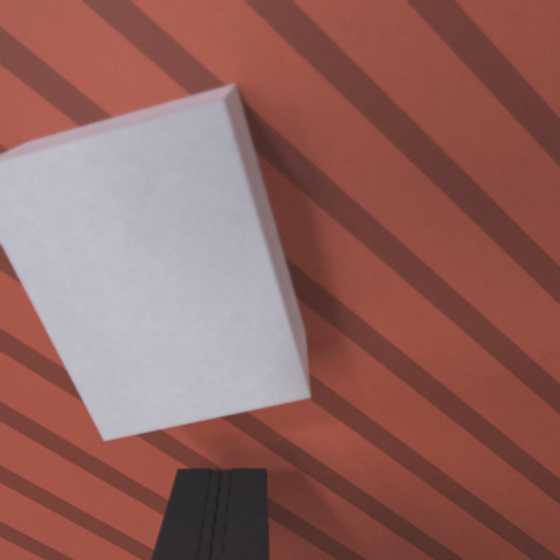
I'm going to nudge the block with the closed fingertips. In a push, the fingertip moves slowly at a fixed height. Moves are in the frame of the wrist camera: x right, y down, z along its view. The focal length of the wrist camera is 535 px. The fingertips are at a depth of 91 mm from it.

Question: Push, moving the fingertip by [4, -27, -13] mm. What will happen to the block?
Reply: It slides, and turns counterclockwise by about 5° (seen from above).
